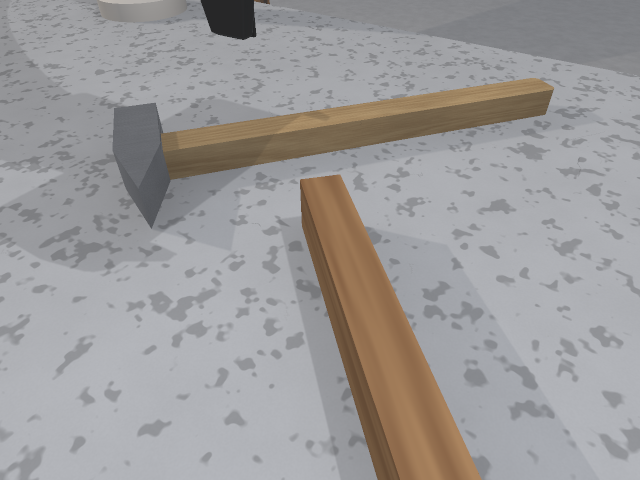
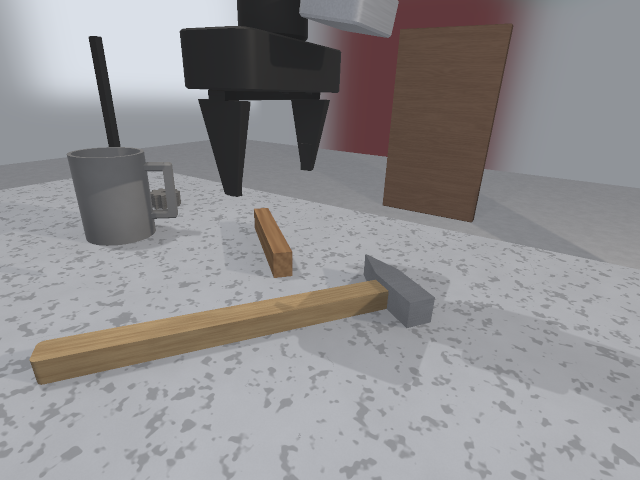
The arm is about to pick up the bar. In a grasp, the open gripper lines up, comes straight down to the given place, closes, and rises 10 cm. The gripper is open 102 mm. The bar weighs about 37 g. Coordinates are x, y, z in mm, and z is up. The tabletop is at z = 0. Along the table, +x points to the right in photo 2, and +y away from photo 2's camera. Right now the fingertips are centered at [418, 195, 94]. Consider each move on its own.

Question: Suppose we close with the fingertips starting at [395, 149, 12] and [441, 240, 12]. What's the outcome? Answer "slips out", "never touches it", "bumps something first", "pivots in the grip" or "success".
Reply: slips out

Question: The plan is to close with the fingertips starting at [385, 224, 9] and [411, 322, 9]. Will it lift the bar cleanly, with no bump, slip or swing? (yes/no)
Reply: no

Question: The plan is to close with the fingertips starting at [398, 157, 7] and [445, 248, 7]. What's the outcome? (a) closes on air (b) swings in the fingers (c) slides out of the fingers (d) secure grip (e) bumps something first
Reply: c

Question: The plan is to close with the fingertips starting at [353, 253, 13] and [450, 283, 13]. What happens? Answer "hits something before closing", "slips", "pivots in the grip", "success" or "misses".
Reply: success

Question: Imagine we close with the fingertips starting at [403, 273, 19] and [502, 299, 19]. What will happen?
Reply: A finger hits the bar on the way in.

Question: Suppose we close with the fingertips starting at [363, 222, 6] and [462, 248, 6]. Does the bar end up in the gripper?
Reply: Yes

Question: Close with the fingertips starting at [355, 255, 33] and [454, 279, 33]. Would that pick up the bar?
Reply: No

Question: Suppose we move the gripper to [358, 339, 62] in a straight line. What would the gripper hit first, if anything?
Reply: Nothing

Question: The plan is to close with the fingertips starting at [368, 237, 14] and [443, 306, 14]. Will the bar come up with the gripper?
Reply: Yes.

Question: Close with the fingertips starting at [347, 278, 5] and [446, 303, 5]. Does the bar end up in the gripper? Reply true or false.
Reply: true
